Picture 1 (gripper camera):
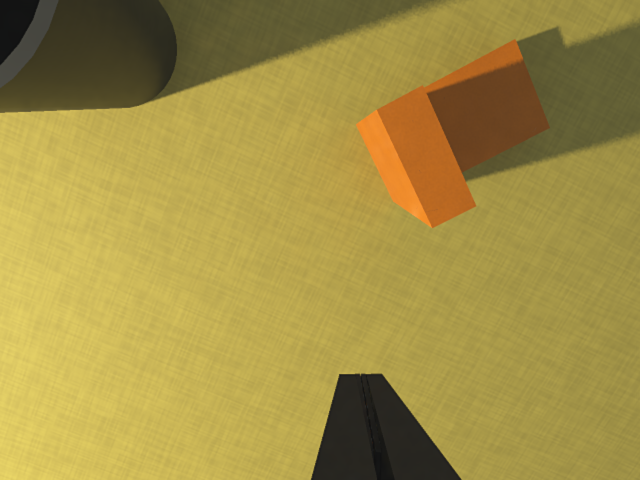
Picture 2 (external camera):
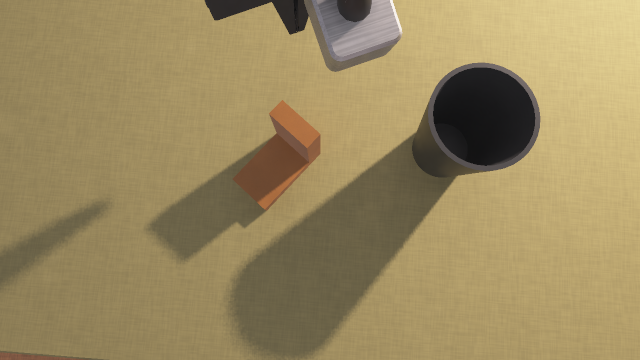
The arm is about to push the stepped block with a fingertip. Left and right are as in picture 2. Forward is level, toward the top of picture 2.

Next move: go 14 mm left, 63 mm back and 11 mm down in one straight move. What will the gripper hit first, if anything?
Nothing
